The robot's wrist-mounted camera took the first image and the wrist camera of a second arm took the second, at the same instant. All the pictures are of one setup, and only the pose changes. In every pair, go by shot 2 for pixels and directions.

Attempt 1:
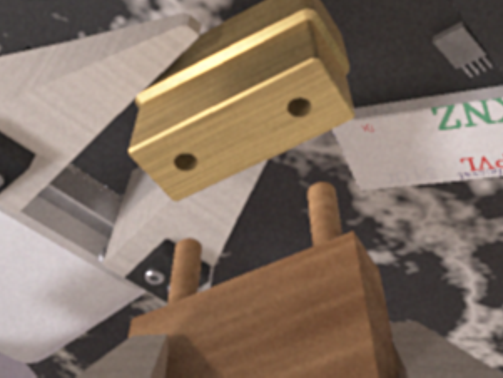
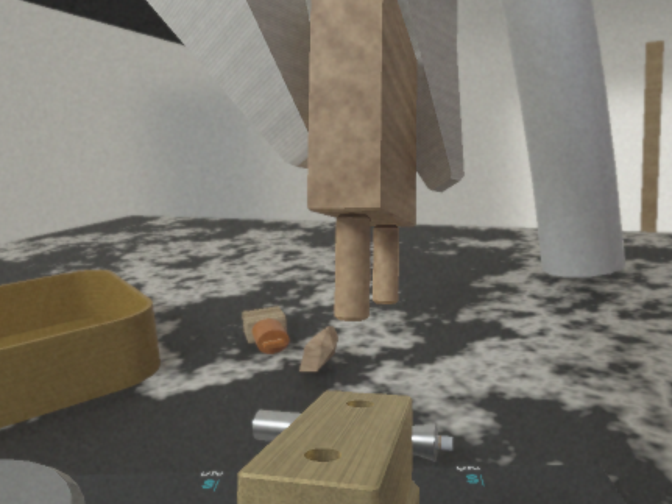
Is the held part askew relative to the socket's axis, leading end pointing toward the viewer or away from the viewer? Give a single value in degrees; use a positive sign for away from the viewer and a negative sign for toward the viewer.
1
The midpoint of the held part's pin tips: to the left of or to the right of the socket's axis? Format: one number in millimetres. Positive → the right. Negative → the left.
4
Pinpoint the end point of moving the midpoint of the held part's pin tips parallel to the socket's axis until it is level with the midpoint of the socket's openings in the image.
[369, 426]

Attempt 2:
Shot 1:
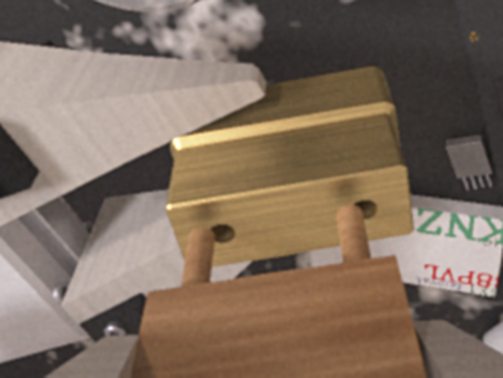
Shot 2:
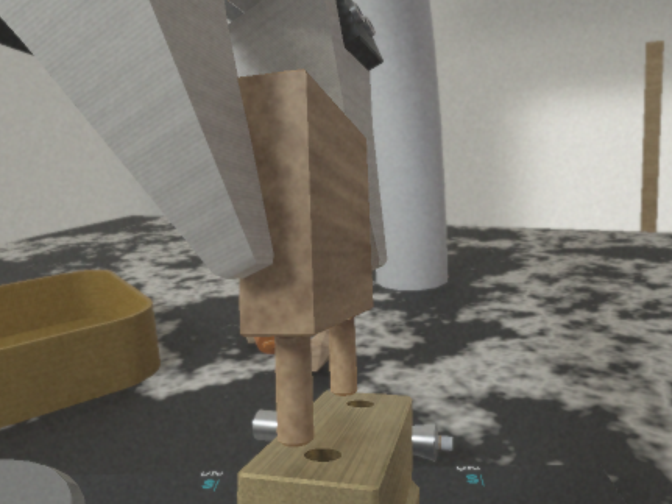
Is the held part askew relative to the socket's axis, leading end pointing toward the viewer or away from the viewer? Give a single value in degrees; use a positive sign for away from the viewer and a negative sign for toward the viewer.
-1
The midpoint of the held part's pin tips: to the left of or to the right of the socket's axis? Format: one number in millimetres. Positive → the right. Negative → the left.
-3
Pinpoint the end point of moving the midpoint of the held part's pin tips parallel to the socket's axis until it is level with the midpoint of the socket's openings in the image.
[323, 429]

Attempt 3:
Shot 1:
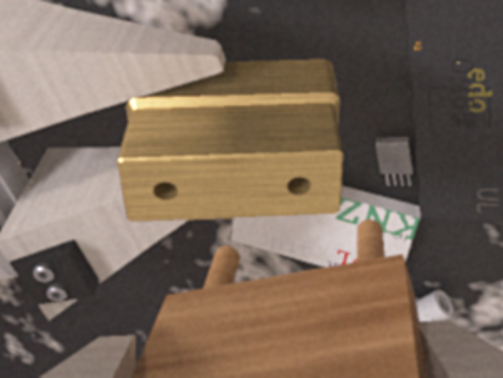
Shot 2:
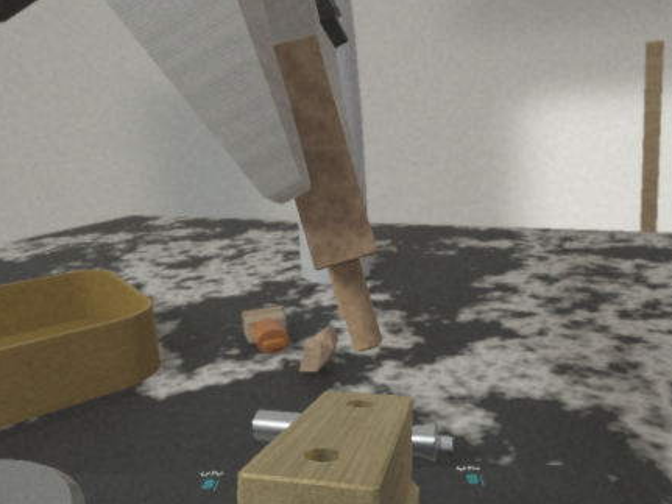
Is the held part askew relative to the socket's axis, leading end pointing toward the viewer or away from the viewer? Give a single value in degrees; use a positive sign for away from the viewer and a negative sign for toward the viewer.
6
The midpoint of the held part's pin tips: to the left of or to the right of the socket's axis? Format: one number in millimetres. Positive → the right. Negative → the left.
3
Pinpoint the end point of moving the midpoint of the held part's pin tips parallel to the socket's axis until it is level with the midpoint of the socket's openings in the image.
[358, 405]

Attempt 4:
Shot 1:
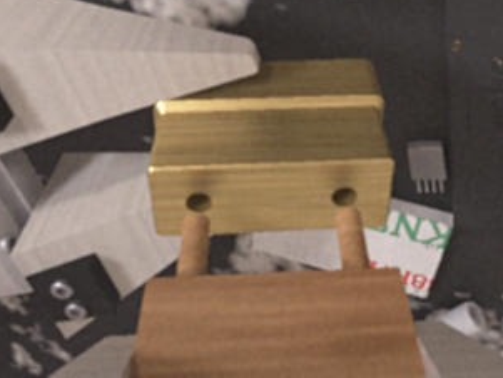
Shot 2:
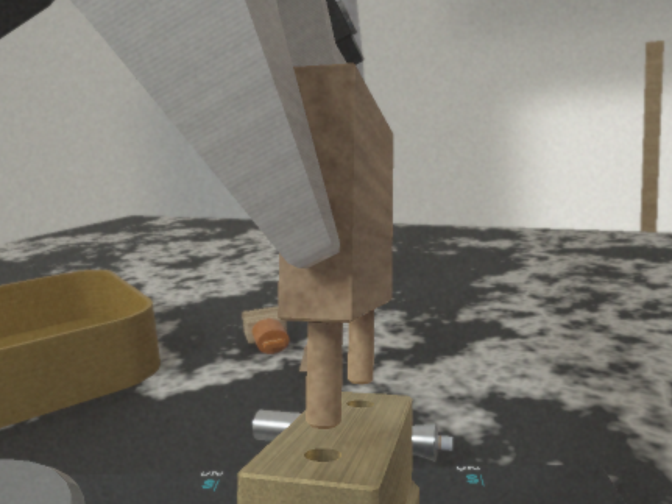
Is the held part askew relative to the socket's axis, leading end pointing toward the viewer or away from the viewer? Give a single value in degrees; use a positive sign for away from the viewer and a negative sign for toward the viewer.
0
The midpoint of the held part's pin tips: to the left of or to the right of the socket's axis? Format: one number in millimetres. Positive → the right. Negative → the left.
0
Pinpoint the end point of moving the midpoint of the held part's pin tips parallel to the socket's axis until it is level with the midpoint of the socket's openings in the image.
[344, 425]
